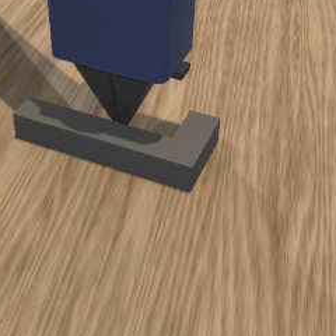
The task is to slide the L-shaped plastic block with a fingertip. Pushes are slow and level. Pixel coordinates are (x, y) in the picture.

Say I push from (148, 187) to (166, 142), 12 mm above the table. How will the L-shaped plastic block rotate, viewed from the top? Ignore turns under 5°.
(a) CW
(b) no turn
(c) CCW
c
